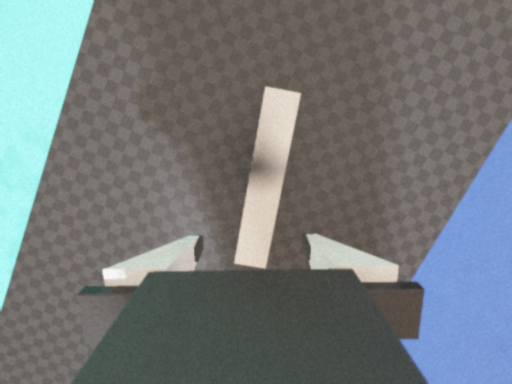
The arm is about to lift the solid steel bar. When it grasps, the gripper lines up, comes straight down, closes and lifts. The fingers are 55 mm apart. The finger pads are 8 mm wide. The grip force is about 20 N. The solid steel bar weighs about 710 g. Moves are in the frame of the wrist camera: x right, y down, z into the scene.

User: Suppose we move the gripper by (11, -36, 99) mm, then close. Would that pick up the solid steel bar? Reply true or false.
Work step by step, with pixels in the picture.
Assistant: Open fingertips: (234, 182) and (296, 181)
Their height above the table: 13 mm
Way in: clear.
The fingers overlap it by 7 mm from their tips.
Width at the pads: 30 mm
Once gripped, the pads press on it about 10° from head-on.
Weight: about 710 g
Center of mass: (265, 181), 0 mm horizontally from the middle of where it's gripped
The pads can hold that.
Answer: true

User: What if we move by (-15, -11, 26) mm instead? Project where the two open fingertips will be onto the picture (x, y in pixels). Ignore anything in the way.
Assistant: (187, 218) and (272, 217)

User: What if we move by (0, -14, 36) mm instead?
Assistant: (212, 212) and (293, 211)
